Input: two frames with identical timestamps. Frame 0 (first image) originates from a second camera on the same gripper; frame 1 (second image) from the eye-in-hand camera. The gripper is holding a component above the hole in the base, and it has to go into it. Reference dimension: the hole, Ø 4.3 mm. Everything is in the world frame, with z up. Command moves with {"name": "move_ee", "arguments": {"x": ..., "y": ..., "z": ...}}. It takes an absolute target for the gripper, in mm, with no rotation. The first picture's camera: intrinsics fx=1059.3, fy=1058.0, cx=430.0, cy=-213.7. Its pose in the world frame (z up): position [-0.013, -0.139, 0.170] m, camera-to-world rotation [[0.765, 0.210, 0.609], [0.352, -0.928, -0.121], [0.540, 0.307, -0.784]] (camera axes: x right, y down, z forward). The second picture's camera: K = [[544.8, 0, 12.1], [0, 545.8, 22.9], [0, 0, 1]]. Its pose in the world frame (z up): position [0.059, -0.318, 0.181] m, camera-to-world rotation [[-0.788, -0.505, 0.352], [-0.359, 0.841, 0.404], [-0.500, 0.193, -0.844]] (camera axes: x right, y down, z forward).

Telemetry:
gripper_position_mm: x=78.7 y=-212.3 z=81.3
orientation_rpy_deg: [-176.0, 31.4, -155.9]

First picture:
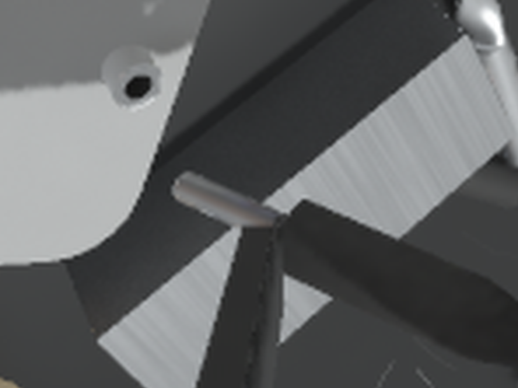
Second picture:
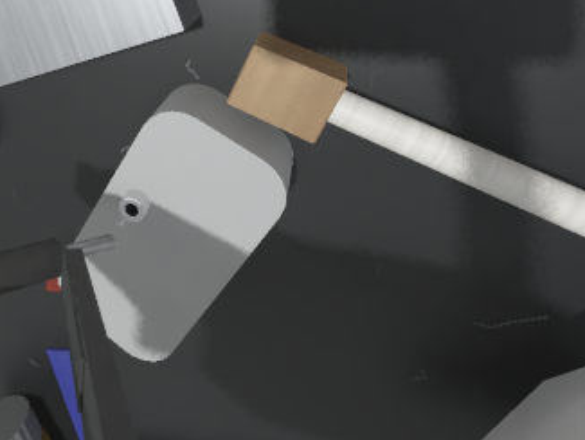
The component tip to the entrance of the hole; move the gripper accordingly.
{"name": "move_ee", "arguments": {"x": 79.0, "y": -209.8, "z": 60.6}}
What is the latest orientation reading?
[-176.0, 31.4, -155.9]
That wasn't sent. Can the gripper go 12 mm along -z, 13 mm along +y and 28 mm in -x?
{"name": "move_ee", "arguments": {"x": 50.7, "y": -199.3, "z": 69.3}}
